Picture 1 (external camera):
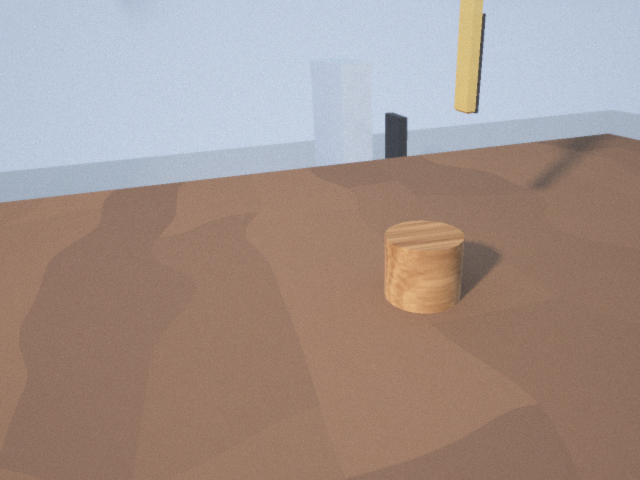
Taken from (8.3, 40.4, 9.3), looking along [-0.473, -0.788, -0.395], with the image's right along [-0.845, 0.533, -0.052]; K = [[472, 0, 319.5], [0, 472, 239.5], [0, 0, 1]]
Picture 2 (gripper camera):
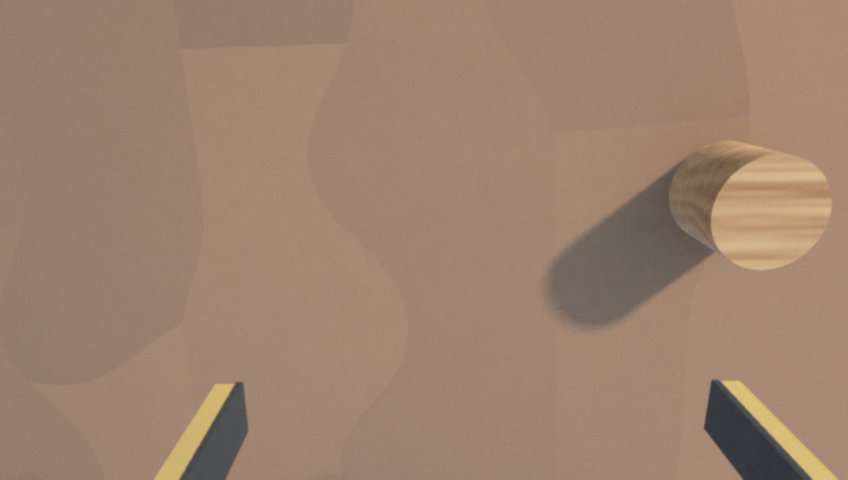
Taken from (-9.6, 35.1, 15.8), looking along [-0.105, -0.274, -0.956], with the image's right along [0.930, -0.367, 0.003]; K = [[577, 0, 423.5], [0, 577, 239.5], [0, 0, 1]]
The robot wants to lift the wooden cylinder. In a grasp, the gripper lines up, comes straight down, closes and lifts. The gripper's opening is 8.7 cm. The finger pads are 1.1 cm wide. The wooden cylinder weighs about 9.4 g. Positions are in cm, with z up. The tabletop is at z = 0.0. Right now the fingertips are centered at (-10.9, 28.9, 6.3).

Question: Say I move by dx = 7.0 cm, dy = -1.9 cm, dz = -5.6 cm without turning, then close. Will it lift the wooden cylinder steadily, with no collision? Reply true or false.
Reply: false

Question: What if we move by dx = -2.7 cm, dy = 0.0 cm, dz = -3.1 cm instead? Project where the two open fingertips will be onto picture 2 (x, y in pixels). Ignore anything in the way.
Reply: (183, 370) and (538, 368)

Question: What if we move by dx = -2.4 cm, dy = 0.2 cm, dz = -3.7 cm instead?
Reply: (199, 348) and (542, 346)

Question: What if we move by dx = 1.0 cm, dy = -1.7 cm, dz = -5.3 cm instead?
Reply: (360, 336) and (668, 334)

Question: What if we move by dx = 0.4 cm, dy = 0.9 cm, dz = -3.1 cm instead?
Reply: (283, 295) and (653, 293)
